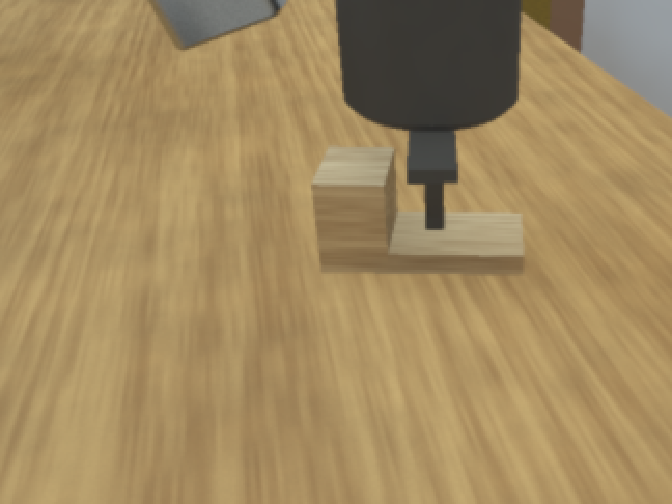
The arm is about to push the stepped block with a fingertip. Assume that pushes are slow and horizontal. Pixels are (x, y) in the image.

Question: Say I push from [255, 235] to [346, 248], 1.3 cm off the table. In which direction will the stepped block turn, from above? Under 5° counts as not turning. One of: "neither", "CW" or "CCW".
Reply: CCW
